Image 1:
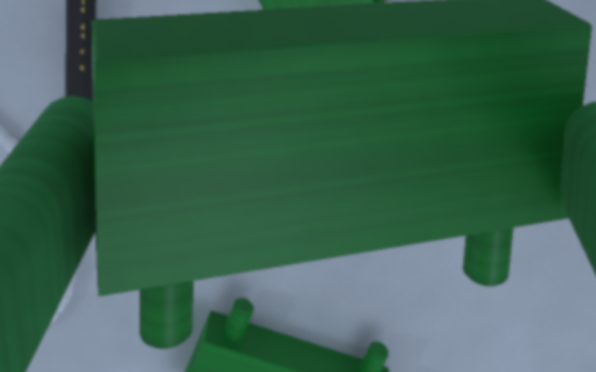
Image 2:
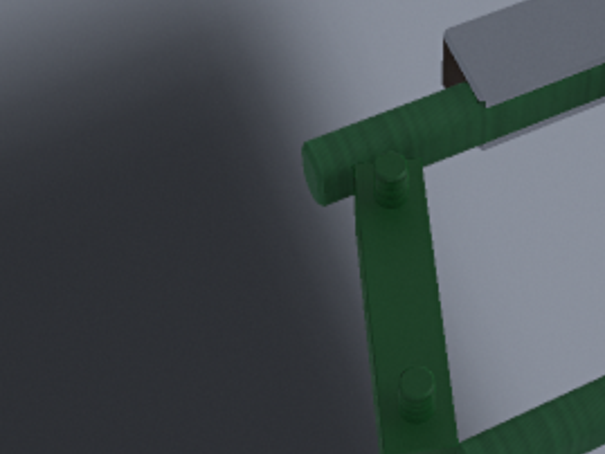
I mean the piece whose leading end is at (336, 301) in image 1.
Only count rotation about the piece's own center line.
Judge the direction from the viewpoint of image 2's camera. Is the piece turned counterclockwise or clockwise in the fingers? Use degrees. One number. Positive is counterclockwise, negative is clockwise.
-18
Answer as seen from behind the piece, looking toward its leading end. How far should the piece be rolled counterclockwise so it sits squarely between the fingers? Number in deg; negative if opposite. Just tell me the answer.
-18
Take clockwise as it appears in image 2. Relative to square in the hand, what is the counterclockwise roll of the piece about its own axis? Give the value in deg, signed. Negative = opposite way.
-18
